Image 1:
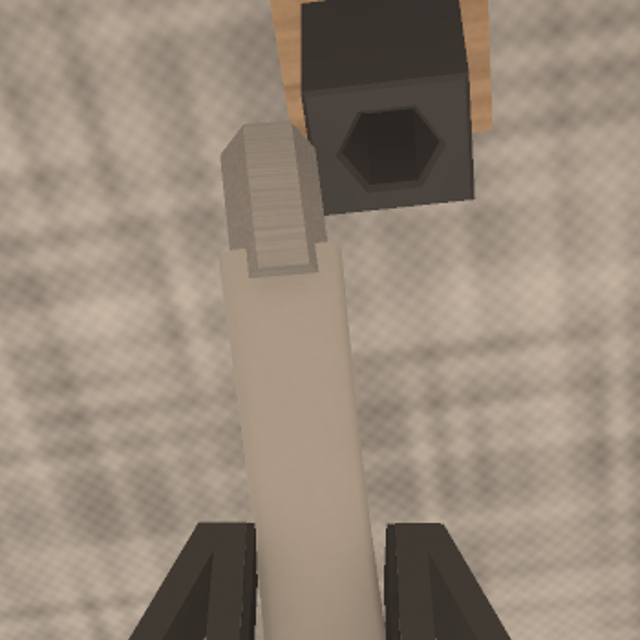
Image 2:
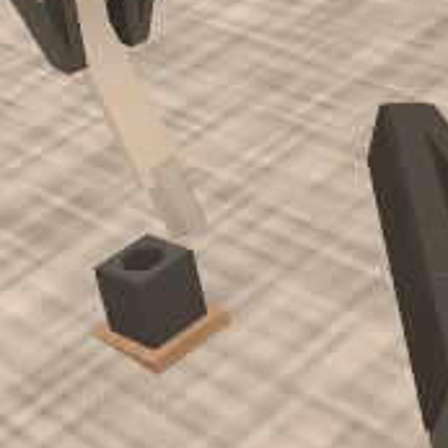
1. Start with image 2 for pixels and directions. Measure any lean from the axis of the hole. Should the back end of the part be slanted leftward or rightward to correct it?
It should be slanted rightward.
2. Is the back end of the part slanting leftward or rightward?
It slants leftward.
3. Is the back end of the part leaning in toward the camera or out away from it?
away
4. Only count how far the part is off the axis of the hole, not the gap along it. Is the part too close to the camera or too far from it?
Too far
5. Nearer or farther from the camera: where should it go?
nearer
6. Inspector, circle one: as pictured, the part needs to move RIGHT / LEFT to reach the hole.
Left
